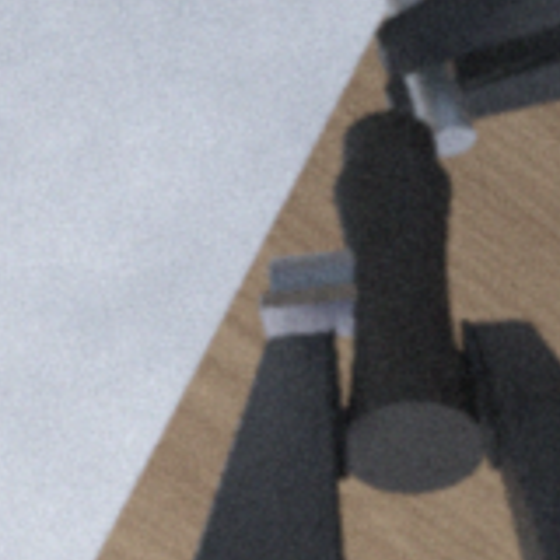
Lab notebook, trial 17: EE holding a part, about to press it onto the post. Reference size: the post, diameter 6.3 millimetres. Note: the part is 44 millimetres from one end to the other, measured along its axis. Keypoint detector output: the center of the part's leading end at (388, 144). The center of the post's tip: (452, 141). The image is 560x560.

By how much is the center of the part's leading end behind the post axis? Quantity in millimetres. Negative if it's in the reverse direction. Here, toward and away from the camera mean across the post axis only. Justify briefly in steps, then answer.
Leading end at (388, 144), post at (452, 141)
Gap along the axis ≈ 1.9 mm
Pushed straight on, it lands at (385, 131)
Its miss has a component of 28.1 px toward the viewer
Scale that way ≈ 4.3 px/mm
Offset = 28.1 / 4.3 = 6.5 mm
Final answer: -6.5

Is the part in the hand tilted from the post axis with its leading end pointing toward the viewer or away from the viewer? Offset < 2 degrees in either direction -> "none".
away

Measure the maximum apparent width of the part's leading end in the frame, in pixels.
96 px

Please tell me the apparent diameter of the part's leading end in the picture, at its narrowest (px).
72 px

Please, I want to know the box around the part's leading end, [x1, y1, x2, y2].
[340, 107, 436, 179]

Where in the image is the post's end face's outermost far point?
(455, 154)

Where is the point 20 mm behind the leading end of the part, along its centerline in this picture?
(398, 264)

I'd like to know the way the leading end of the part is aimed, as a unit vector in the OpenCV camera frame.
[0.01, -0.57, 0.82]

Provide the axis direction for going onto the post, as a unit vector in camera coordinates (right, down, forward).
[-0.18, -0.74, 0.65]

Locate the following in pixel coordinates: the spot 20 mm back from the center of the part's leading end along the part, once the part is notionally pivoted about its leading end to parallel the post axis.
(429, 288)
